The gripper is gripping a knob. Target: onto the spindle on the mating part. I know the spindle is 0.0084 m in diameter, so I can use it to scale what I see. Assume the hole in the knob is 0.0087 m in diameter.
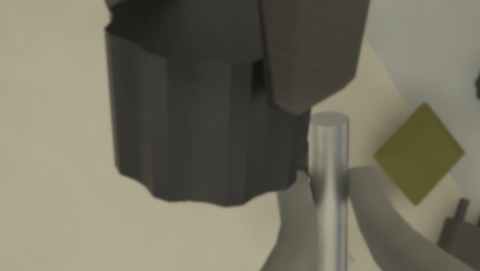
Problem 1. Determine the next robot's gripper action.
Tilt the knob's tail end 7° left and 7° farther from the camera, pivoting on its leading end. Move the knob 22.6 mm right and 21.5 mm farther from the camera. Then slide it straight on.
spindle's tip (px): x=328, y=118
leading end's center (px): x=210, y=153
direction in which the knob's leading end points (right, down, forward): [-0.06, 0.81, 0.58]
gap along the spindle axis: 3.0 mm
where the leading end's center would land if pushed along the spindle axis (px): x=212, y=169
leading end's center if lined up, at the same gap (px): x=328, y=104
